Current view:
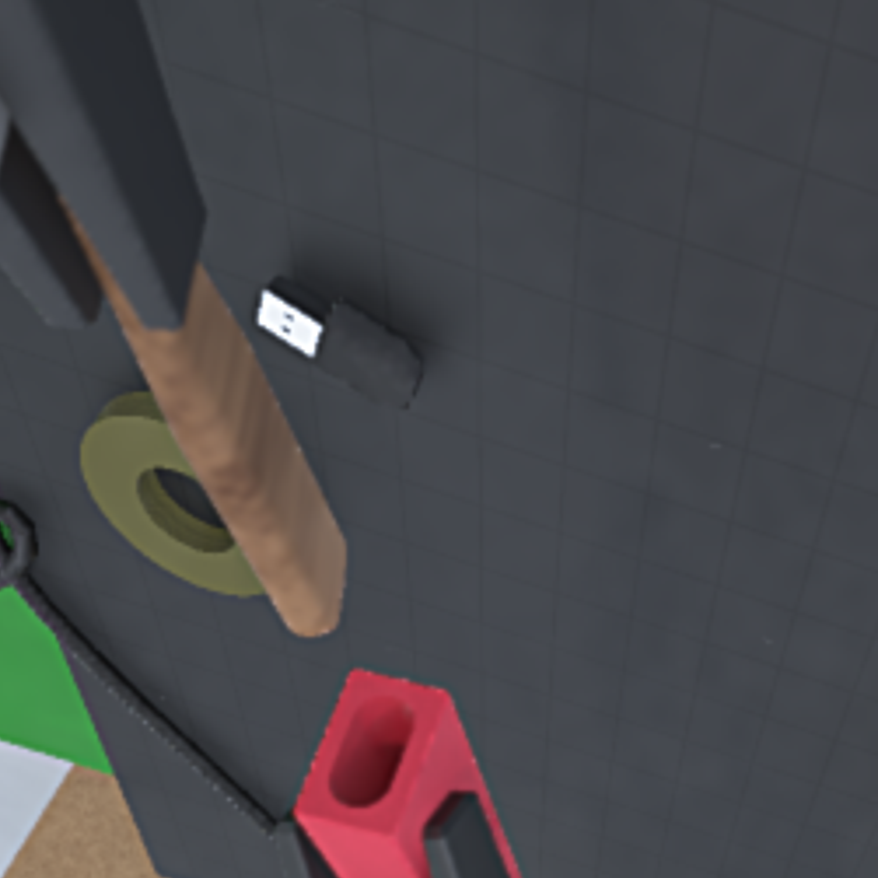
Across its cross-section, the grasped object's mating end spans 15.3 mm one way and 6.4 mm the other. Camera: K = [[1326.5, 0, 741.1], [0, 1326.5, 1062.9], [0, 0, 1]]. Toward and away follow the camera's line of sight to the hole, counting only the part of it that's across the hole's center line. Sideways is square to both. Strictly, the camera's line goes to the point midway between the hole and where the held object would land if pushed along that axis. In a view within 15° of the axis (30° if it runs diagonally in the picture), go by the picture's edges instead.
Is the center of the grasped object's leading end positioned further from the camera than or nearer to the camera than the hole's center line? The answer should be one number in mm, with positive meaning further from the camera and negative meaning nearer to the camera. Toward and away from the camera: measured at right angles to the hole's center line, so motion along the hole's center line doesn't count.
+11.1
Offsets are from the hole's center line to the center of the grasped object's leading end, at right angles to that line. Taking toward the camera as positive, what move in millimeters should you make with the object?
11.1 mm
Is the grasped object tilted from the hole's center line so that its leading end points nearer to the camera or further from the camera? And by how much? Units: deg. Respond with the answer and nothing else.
0.7° further
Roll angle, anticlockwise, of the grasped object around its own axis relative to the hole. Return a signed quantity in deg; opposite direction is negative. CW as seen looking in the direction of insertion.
+11.9
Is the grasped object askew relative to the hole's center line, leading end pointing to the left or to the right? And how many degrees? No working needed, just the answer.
1.4° right
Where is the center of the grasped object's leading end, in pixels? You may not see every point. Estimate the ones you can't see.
(326, 601)
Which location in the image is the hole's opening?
(371, 751)
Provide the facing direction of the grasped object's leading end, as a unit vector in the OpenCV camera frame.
[0.02, 0.26, 0.97]
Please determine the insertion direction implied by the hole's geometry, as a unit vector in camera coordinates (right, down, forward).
[0.00, 0.28, 0.96]
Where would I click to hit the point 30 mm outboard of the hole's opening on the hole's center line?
(301, 619)
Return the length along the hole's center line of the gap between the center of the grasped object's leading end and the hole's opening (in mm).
17.4
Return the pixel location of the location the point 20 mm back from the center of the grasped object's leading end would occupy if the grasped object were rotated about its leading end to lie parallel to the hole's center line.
(272, 492)
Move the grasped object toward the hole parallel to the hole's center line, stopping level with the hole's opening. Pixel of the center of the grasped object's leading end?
(364, 677)
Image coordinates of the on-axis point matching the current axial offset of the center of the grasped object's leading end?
(334, 680)
